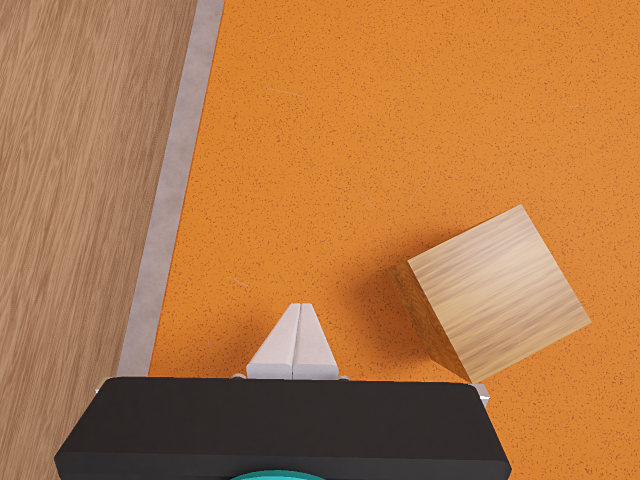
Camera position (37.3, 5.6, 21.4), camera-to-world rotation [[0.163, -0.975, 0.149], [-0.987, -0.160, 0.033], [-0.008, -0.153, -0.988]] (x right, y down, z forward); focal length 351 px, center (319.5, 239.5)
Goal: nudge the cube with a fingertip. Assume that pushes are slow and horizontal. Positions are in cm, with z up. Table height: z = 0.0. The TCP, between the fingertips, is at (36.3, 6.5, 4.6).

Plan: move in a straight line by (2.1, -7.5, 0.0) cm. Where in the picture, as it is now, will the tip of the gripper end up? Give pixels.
(465, 294)

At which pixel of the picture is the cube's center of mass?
(470, 291)

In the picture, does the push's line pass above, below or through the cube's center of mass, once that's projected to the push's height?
Through it

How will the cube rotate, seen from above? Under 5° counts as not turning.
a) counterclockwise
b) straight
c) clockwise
b

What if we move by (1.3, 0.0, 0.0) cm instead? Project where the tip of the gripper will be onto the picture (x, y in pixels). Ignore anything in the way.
(305, 286)

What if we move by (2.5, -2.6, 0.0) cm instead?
(363, 270)

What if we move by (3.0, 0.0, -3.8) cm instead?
(314, 258)

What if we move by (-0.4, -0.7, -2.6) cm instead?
(315, 320)
